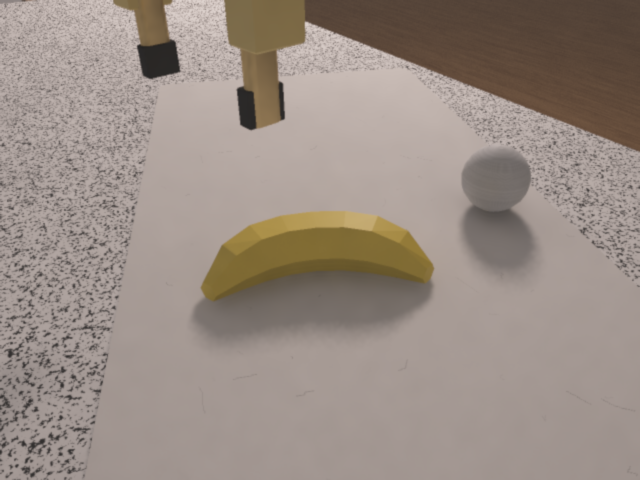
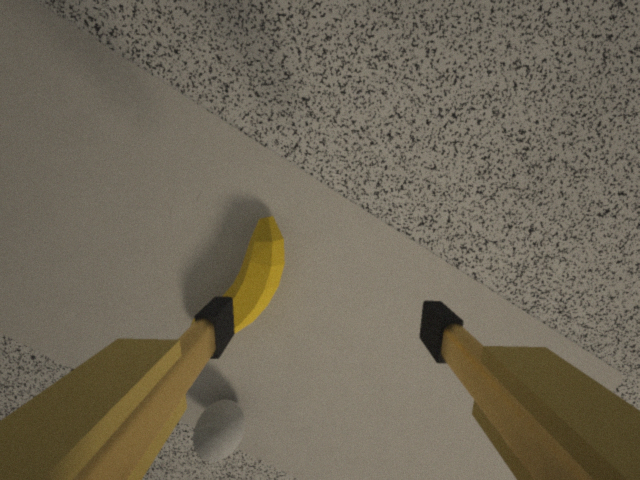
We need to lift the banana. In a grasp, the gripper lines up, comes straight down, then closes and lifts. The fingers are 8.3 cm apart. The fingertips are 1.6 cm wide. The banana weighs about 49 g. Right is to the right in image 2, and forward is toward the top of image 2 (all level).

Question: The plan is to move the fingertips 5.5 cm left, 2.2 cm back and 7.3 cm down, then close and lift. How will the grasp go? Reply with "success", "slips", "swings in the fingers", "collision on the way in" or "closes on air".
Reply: success

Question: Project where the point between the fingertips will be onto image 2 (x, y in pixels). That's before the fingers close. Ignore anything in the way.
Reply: (254, 294)
